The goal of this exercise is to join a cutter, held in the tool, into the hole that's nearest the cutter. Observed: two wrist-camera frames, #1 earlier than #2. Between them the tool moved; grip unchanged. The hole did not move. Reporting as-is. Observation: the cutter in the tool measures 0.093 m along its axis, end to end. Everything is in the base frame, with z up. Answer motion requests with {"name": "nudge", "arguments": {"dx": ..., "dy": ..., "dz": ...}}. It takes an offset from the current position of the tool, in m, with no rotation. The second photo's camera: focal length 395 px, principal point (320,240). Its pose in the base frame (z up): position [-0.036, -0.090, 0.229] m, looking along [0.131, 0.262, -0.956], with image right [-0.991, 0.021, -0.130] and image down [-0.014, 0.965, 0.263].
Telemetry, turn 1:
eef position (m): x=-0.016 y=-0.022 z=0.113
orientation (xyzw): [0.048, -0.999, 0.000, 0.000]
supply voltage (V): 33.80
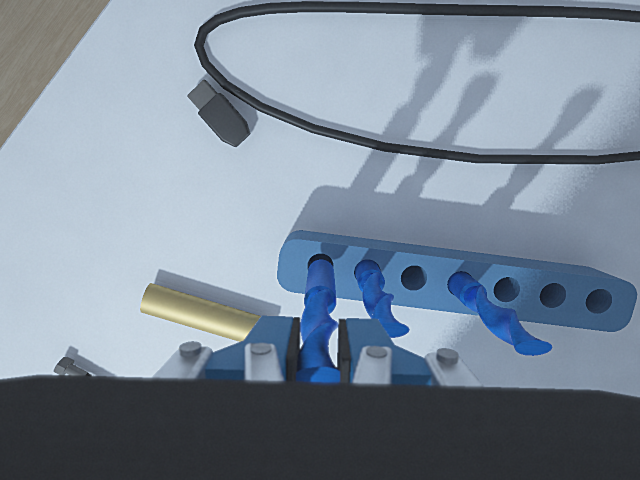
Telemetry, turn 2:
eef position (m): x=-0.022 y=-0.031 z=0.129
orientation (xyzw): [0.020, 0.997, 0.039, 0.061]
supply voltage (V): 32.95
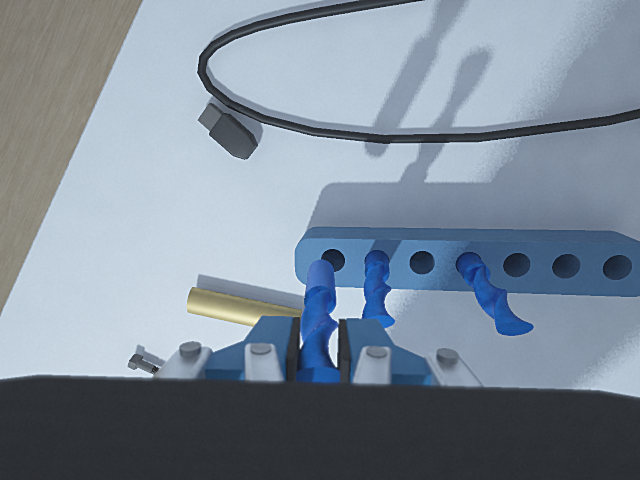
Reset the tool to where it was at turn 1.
{"name": "nudge", "arguments": {"dx": 0.006, "dy": 0.009, "dz": -0.016}}
